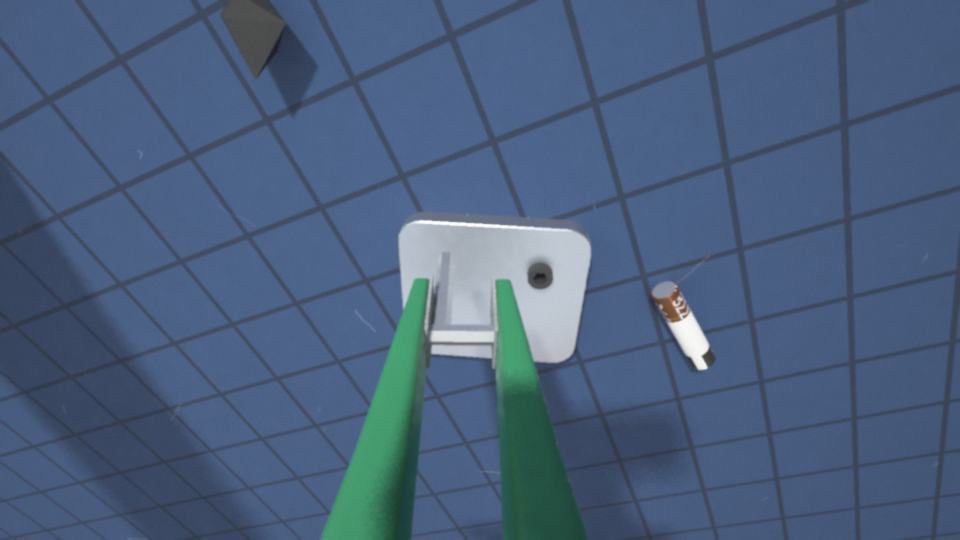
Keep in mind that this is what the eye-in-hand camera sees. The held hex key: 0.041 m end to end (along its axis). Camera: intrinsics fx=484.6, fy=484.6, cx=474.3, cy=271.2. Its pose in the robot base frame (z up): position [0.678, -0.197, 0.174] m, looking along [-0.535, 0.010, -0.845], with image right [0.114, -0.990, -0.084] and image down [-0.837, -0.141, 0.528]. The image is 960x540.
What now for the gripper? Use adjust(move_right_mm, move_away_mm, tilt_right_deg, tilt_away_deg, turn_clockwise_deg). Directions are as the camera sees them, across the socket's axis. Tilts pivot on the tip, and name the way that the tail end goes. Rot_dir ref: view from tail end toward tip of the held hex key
adjust(33.6, 22.4, -5, 0, 0)
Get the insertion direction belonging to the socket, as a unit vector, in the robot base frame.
[0.00, 0.00, -1.00]
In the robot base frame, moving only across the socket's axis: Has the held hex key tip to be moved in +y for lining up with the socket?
No
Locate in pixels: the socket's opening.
(540, 278)
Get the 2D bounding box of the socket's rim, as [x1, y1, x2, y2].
[533, 273, 547, 284]
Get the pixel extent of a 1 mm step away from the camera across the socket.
2.2
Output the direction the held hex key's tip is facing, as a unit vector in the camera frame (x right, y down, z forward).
[-0.01, -0.53, 0.85]
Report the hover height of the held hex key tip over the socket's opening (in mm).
27
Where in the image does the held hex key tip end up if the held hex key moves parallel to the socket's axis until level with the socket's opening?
(456, 220)
